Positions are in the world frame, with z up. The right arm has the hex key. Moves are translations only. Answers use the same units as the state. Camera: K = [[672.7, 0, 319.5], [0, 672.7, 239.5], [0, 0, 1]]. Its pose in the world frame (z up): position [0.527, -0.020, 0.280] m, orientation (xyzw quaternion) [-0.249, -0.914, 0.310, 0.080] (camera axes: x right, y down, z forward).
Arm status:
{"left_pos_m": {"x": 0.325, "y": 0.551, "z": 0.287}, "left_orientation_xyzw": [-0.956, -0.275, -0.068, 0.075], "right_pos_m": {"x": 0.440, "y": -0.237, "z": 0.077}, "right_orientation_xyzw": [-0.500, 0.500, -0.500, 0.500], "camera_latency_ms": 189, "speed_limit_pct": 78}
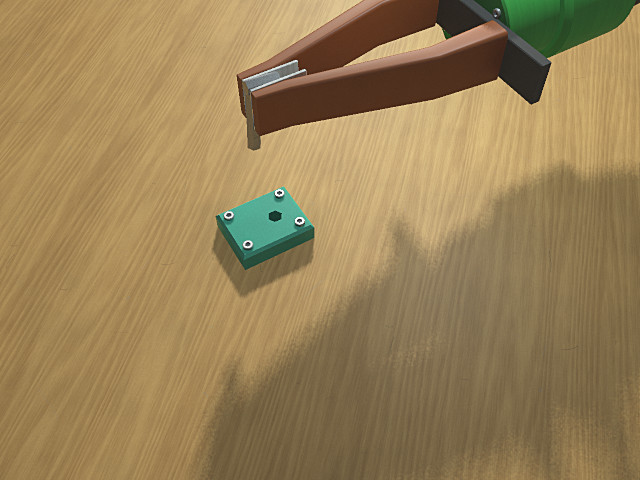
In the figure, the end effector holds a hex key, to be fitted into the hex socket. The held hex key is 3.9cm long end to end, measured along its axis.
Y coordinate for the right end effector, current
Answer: -0.237 m

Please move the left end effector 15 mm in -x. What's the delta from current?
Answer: {"x": -0.015, "y": 0.000, "z": 0.000}

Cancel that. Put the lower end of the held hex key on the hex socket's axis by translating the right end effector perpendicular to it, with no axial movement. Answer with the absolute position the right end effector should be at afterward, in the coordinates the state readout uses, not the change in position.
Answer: {"x": 0.438, "y": -0.224, "z": 0.077}
